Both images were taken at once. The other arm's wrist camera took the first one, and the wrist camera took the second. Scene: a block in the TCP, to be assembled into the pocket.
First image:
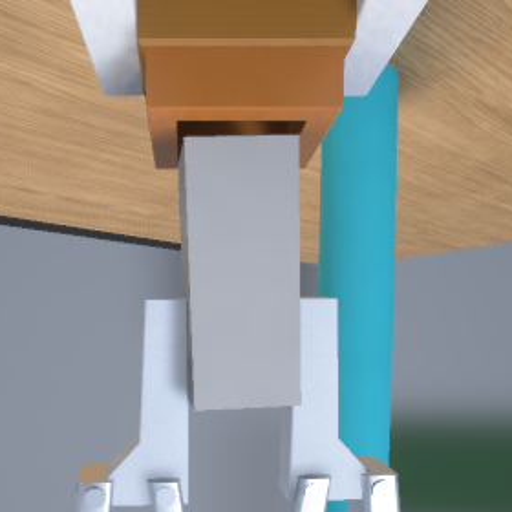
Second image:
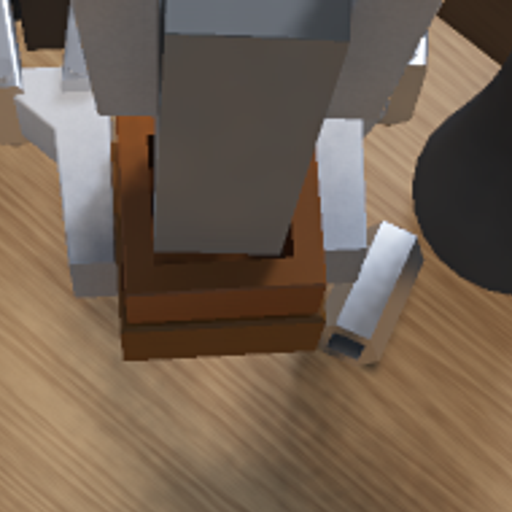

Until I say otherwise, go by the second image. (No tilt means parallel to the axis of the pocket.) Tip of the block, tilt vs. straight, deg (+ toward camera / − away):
-2°
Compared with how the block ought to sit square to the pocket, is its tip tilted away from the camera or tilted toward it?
Away from the camera
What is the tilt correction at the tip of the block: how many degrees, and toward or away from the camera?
2° toward the camera
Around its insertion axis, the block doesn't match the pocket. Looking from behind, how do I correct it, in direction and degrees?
Counter-clockwise by 4°
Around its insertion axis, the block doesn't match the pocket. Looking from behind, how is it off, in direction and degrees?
Clockwise by 4°
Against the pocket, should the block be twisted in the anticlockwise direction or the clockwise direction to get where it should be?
anticlockwise
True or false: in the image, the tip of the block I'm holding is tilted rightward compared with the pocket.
False
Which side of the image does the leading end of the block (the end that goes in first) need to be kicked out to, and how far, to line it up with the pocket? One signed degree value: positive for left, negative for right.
-3°
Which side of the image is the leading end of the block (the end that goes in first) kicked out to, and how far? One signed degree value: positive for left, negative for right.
3°
